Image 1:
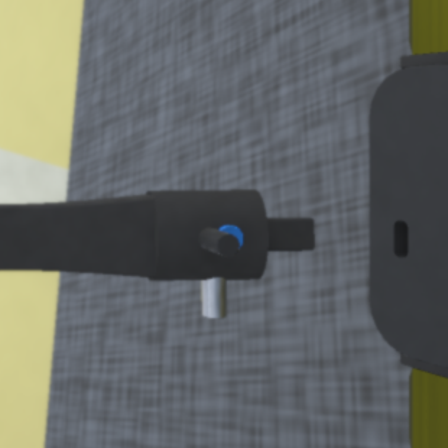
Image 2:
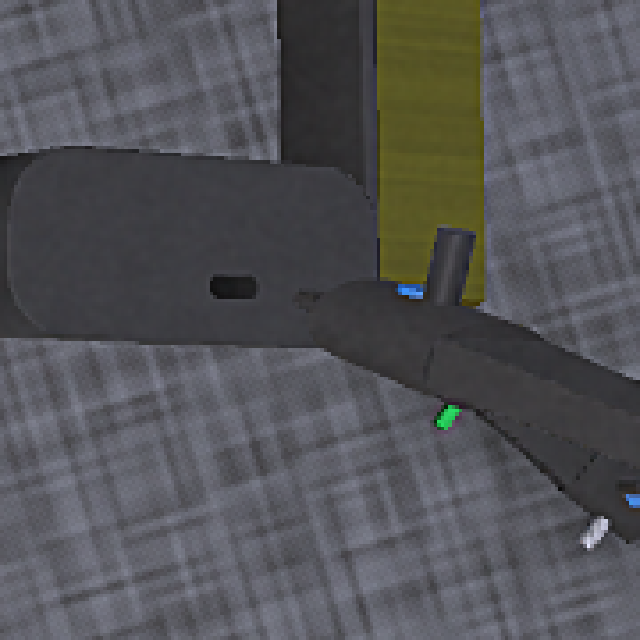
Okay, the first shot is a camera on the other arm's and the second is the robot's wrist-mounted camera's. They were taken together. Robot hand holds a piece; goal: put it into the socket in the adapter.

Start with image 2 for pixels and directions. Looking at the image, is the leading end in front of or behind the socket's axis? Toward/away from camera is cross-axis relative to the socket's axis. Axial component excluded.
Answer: In front
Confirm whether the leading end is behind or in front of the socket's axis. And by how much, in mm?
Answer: In front, 1 mm
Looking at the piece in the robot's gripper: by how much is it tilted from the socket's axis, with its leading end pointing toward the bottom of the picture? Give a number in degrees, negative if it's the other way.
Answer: -14
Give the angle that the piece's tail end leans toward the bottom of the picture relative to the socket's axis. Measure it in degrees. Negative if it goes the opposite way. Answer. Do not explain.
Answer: 14
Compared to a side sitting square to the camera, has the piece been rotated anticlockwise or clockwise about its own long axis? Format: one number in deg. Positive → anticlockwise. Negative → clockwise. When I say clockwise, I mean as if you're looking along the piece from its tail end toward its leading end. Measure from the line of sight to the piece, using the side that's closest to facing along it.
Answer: 15
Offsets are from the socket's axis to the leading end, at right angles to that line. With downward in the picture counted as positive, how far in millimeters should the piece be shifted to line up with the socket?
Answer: -1 mm
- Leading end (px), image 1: [311, 234]
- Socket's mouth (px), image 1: [400, 239]
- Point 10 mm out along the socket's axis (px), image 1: [327, 242]
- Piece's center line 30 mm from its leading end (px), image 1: [42, 236]
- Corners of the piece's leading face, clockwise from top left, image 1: [308, 216], [314, 217], [314, 251], [308, 249]
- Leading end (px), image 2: [314, 299]
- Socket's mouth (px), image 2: [233, 286]
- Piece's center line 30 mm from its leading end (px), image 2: [633, 422]
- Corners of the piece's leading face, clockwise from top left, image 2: [294, 288], [338, 291], [334, 309], [291, 306]
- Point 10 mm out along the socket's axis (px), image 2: [315, 284]
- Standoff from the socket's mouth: 11 mm
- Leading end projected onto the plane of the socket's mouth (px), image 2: [224, 300]
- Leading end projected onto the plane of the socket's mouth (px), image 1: [392, 230]
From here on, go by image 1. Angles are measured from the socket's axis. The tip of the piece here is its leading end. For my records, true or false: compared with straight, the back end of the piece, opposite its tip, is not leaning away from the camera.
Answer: False
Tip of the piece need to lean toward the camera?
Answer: No
